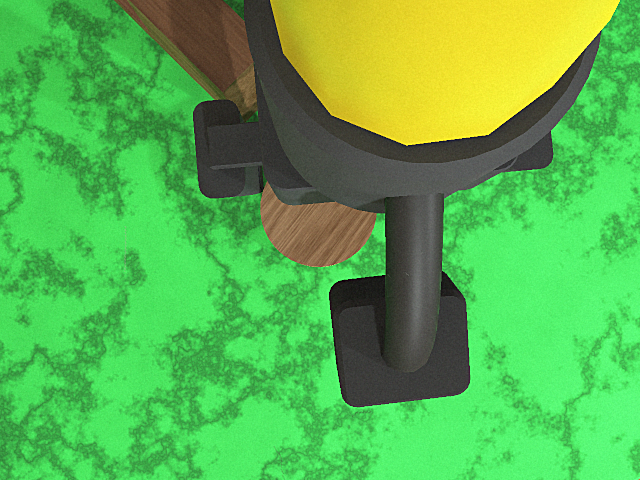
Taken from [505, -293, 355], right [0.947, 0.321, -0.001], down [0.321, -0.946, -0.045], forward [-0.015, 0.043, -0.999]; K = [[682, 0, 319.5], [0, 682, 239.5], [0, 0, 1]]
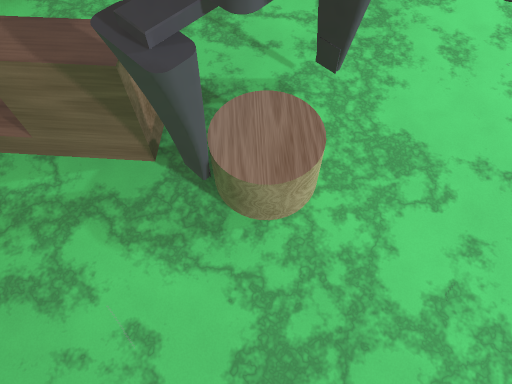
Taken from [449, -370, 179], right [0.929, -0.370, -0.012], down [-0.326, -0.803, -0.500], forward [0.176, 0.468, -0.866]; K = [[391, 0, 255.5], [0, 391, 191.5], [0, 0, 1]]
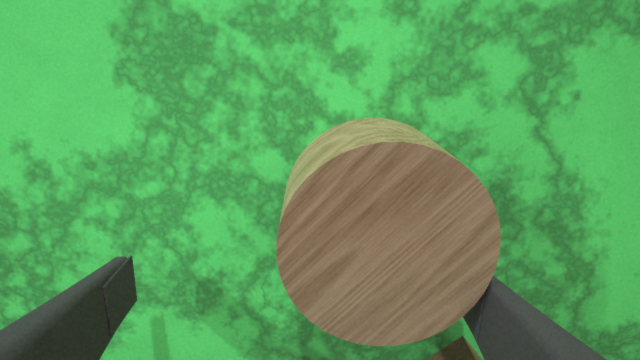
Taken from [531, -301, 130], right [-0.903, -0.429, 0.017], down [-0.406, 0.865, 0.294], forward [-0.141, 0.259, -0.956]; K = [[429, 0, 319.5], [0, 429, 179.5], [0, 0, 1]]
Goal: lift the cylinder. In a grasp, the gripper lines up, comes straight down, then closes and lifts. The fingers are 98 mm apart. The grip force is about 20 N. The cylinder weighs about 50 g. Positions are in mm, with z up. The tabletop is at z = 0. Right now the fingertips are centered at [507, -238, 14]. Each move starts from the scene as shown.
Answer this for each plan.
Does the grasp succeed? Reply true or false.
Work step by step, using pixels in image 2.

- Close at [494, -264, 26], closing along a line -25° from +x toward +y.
Open fingertips: [165, 138] and [367, 146]
Their height above the table: 26 mm
Way in: clear.
The fingers overlap it by 9 mm from their tips.
Width at the pads: 54 mm
Once gripped, the pads press on it head-on.
Weight: about 50 g
Center of mass: [266, 155], 2 mm horizontally from the middle of where it's gripped
The pads can hold that.
Answer: true

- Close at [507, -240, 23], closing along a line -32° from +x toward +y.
Open fingertips: [180, 94] and [364, 117]
Their height above the table: 23 mm
Way in: clear.
The fingers overlap it by 12 mm from their tips.
They meet a corner or a slope.
That's too steep for friction to hold.
Answer: false

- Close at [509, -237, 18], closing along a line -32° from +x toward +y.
Open fingertips: [184, 95] and [363, 117]
Their height above the table: 18 mm
Way in: clear.
The fingers overlap it by 17 mm from their tips.
They meet a corner or a slope.
That's too steep for friction to hold.
Answer: false
